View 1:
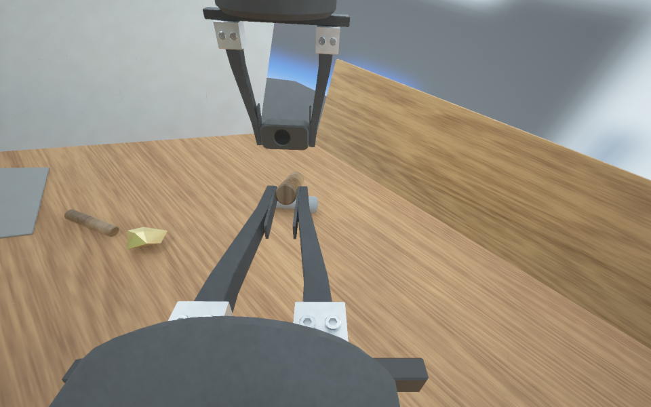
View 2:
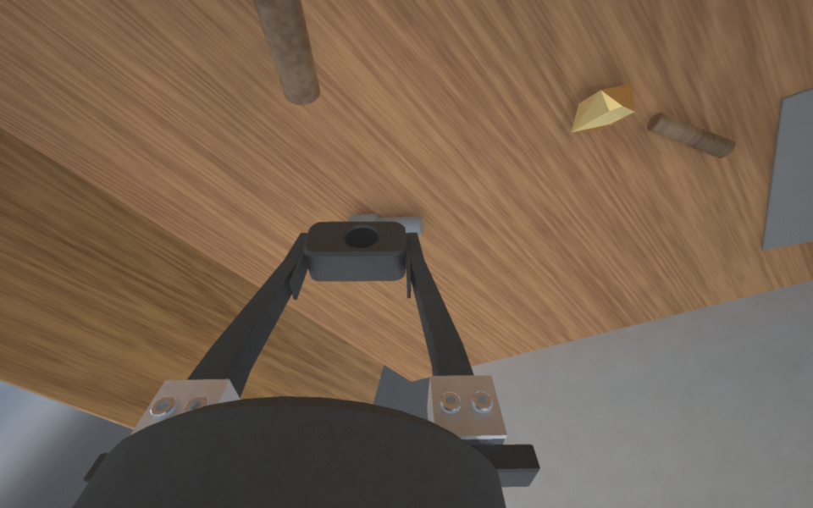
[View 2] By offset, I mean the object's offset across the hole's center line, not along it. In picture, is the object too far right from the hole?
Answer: No
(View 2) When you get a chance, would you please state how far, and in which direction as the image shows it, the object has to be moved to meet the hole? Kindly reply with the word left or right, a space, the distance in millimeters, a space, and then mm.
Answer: right 14 mm
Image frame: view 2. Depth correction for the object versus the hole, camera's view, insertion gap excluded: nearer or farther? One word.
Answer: nearer
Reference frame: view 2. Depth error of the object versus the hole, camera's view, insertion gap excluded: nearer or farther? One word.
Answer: farther
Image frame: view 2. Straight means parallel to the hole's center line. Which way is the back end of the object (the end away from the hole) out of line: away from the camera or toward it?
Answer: Toward it
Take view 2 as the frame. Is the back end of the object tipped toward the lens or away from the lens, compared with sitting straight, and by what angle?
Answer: Toward the lens, 21°
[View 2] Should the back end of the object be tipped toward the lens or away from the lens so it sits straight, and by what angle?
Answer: Away from the lens, 21°
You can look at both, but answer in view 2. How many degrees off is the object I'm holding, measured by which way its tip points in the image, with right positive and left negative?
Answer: 3°
